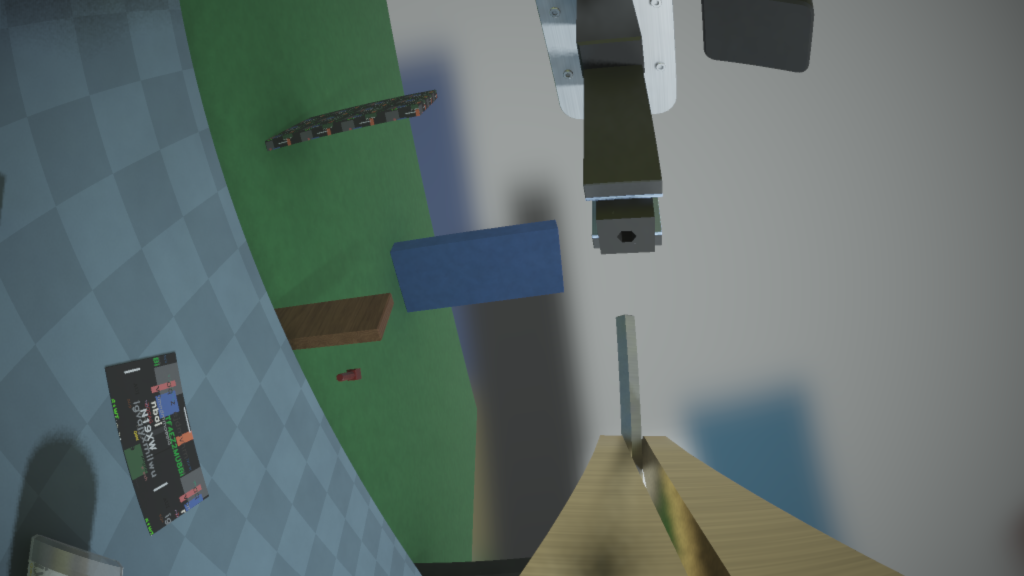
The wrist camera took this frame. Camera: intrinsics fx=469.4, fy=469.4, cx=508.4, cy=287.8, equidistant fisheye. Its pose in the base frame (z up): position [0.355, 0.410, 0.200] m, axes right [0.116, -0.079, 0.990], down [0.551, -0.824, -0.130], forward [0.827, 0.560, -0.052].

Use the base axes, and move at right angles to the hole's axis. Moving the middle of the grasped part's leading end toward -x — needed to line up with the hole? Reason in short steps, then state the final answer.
Move to the right ≈ 1.0 mm, along [-0.11, -0.19, 0.98]
Move further from the camera ≈ 2.8 mm, along [0.99, -0.02, 0.10]
x: 1.0 × -0.11 + 2.8 × 0.99 = 2.7 mm
Answer: No
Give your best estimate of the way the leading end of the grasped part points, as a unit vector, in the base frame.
[-0.17, 0.98, 0.12]
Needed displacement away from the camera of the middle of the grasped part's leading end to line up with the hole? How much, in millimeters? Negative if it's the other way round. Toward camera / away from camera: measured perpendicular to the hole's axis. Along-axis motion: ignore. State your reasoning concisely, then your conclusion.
Leading end at [625, 317], hole at [626, 236]
Gap along the axis ≈ 27.1 mm
Pushed straight in, it lands at [622, 230]
Its miss has a component of 6.7 px nearer to the camera
Scale that way ≈ 2.37 px/mm
Offset = 6.7 / 2.37 = 2.8 mm
Answer: +2.8
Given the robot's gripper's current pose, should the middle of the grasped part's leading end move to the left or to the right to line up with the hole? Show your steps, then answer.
Leading end at [625, 317], hole at [626, 236]
Gap along the axis ≈ 27.1 mm
Pushed straight in, it lands at [622, 230]
Its miss has a component of 3.7 px to the left
Scale that way ≈ 3.64 px/mm
Offset = 3.7 / 3.64 = 1.0 mm
Answer: Right
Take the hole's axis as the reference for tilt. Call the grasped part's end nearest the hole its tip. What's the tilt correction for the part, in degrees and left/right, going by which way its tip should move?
3° right
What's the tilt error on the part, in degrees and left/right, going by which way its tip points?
3° left
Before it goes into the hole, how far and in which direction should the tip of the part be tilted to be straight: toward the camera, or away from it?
10° away from the camera
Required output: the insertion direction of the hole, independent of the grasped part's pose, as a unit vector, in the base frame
[0.00, 0.98, 0.20]
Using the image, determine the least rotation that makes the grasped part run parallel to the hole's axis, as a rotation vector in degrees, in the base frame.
[4, 2, -9]
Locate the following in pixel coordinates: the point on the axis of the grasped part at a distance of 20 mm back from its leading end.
[630, 401]
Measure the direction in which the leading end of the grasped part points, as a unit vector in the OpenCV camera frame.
[0.02, -0.91, 0.40]
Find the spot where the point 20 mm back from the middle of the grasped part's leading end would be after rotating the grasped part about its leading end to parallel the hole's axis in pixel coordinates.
[624, 397]
